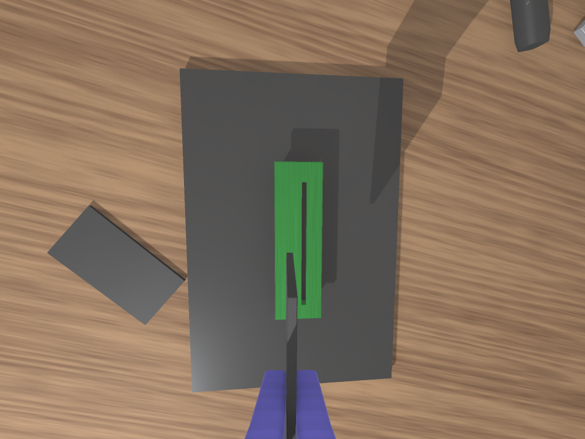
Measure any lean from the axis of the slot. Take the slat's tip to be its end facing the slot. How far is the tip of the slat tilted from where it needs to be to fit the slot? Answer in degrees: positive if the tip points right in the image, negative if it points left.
+5°
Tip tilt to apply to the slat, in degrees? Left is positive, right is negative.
+5°
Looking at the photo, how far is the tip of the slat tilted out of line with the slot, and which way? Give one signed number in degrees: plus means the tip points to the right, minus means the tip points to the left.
5°
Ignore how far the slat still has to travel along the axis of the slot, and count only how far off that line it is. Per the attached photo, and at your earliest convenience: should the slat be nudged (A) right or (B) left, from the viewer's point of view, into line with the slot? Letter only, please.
A
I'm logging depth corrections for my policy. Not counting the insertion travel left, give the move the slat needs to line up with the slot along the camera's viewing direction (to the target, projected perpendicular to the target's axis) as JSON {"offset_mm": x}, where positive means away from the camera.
{"offset_mm": -20.7}
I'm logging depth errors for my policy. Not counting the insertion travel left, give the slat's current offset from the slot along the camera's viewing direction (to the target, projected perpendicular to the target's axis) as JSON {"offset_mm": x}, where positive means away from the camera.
{"offset_mm": 20.7}
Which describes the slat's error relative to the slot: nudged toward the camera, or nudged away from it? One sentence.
It's nudged away from the camera.
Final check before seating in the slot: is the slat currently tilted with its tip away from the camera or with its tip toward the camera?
It is tilted with its tip 2° toward the camera.
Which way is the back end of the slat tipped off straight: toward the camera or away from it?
The back end is tipped away from the camera.
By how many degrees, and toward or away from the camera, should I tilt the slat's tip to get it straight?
2 degrees, away from the camera.
